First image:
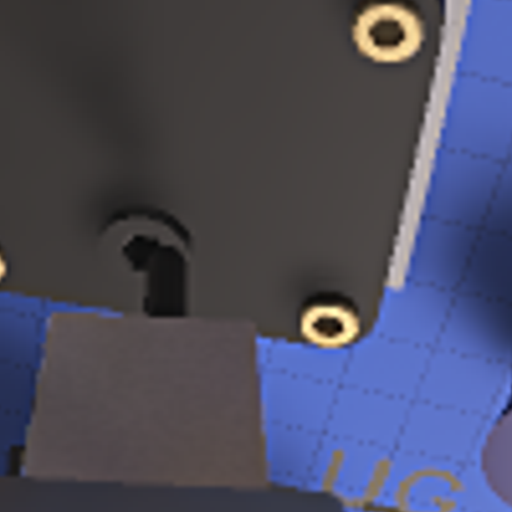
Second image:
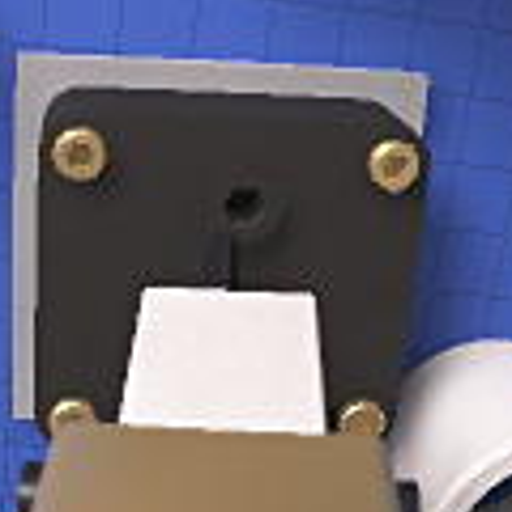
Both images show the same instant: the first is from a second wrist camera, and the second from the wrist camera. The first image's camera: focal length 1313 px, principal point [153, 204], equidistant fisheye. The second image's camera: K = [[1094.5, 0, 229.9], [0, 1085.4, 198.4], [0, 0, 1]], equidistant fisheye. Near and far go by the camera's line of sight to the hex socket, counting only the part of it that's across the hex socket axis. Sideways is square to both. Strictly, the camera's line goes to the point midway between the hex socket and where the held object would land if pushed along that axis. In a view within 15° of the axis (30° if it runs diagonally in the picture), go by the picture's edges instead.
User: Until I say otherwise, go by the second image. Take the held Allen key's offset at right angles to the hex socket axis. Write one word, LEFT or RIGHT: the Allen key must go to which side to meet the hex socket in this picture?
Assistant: RIGHT
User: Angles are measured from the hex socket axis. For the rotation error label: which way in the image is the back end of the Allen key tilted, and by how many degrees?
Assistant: Left, 12°
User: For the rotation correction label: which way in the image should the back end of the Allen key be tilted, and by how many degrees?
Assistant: Right, 12°
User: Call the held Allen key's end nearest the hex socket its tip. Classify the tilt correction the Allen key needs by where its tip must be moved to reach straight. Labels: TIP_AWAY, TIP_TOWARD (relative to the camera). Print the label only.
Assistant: TIP_AWAY
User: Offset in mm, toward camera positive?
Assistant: -1.9 mm
